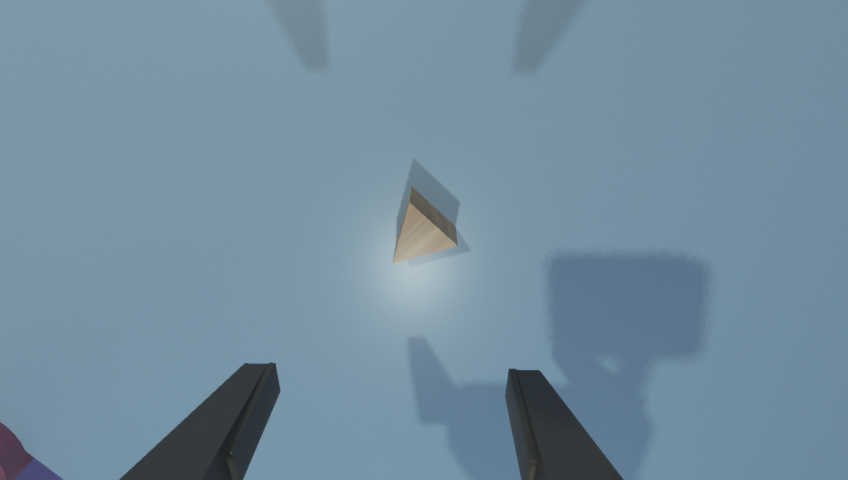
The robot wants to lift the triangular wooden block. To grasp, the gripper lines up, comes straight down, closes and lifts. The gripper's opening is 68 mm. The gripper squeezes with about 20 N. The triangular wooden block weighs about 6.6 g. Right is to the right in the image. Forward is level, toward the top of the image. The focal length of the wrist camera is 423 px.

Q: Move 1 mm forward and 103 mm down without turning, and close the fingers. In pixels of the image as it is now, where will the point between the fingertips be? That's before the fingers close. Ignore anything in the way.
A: [409, 230]

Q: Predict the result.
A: It's held firmly, and lifts cleanly.
